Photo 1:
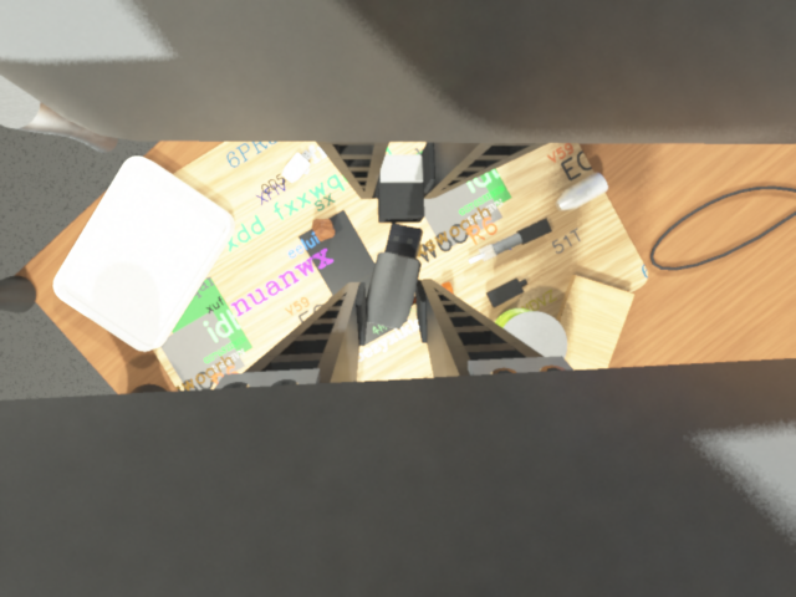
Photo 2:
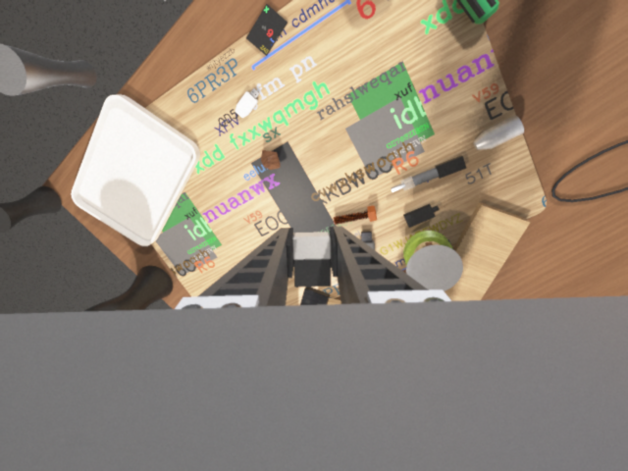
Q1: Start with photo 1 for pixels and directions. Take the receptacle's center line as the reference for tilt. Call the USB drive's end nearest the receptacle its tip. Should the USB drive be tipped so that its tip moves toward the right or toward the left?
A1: Its tip should move toward the left.
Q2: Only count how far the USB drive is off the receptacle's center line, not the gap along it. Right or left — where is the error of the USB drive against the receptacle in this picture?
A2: Right
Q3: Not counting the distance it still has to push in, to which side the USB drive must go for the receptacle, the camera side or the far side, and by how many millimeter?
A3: To the far side, 1.9 mm.
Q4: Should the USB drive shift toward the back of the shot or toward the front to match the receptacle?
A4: Toward the back
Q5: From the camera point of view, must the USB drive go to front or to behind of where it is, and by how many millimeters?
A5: To behind, 1.9 mm
